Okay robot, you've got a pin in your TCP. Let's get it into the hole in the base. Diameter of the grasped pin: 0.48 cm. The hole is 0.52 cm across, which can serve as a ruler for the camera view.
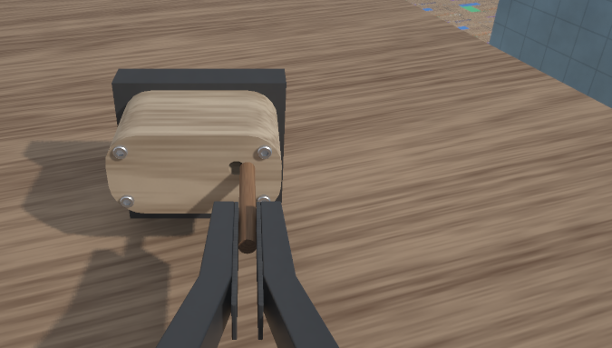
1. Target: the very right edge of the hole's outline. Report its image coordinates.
[244, 168]

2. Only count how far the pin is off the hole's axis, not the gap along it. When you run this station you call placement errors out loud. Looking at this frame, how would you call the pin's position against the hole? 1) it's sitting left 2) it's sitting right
2

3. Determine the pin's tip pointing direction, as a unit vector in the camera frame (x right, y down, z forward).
[0.00, -0.52, 0.85]

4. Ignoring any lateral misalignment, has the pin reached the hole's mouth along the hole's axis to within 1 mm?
Yes

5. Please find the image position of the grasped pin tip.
[247, 168]

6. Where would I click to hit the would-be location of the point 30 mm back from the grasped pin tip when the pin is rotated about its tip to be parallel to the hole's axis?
[247, 230]

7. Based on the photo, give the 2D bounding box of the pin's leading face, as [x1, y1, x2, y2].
[239, 162, 255, 174]

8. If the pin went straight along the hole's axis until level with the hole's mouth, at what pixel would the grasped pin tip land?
[247, 168]

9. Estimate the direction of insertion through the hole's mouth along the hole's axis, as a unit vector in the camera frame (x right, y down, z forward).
[0.00, -0.52, 0.85]

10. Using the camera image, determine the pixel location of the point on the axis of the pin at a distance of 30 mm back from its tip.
[247, 229]

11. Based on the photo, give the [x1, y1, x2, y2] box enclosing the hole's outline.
[228, 161, 244, 174]

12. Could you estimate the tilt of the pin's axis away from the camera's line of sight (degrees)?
33 deg

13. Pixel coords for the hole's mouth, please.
[236, 168]

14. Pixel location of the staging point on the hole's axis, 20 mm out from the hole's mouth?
[235, 206]

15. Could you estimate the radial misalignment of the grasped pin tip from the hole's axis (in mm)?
3.4 mm
